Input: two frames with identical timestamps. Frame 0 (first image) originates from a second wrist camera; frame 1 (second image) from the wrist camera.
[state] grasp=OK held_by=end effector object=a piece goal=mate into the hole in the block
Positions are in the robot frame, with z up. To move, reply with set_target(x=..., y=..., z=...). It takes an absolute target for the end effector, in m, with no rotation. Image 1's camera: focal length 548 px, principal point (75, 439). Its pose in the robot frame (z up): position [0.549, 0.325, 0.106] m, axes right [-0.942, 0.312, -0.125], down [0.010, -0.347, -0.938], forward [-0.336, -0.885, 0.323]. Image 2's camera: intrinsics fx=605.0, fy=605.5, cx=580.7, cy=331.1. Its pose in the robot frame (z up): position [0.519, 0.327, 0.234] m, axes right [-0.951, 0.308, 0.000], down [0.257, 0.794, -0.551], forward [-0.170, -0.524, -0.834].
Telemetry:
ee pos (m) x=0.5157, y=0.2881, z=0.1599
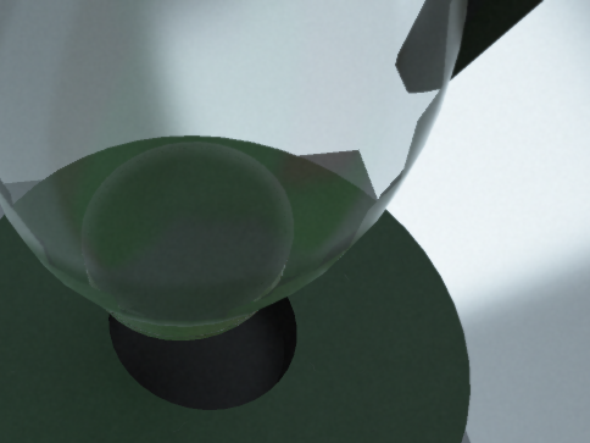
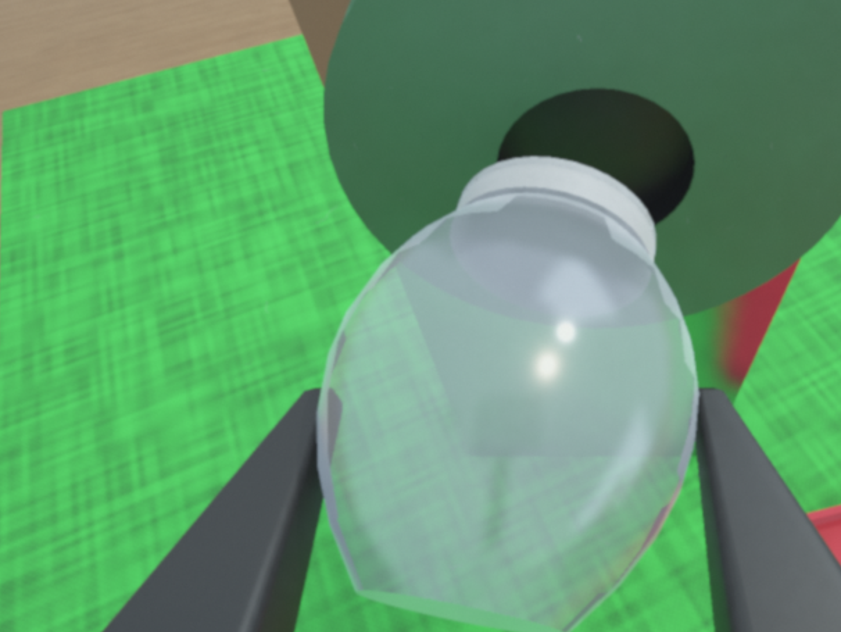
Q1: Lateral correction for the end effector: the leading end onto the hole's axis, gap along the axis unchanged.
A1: set_target(x=0.5101, y=0.2899, z=0.1560)
